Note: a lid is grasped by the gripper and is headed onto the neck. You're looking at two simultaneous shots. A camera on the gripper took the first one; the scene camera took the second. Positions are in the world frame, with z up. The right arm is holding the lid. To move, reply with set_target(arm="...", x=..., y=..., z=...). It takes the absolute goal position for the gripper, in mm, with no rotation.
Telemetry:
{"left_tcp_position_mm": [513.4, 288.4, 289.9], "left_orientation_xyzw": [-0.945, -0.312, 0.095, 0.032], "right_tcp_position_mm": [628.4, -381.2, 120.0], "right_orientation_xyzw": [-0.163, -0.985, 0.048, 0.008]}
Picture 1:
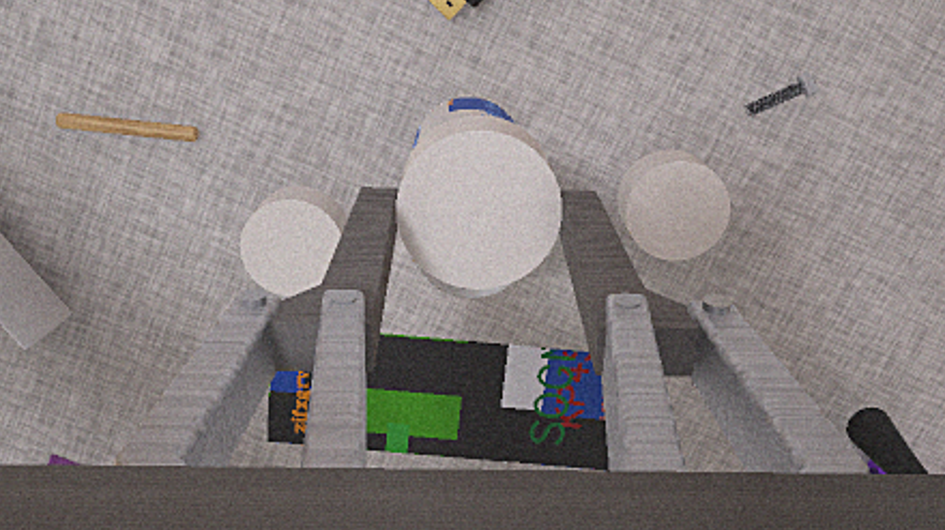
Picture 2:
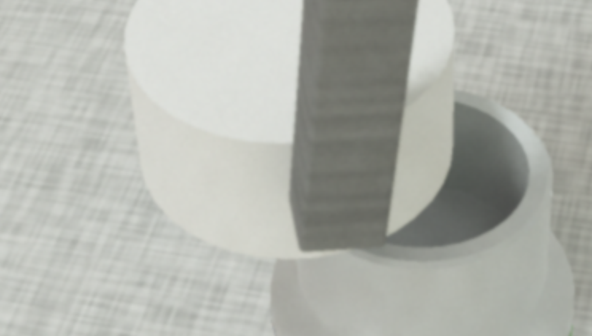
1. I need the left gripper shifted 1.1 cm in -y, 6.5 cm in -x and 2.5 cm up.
set_target(arm="left", x=448.4, y=277.4, z=314.9)
